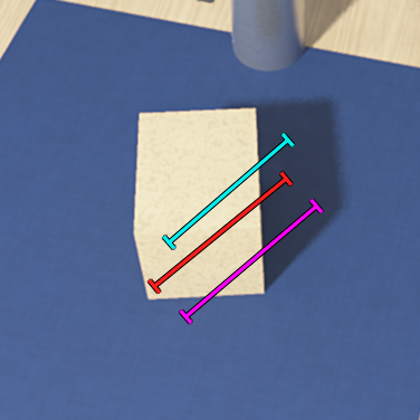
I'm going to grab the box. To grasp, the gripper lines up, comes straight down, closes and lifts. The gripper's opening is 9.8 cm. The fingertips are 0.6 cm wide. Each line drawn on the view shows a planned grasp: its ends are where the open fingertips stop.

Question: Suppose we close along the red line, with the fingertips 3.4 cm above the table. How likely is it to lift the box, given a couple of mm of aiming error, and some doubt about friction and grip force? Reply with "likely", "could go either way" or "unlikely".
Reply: unlikely
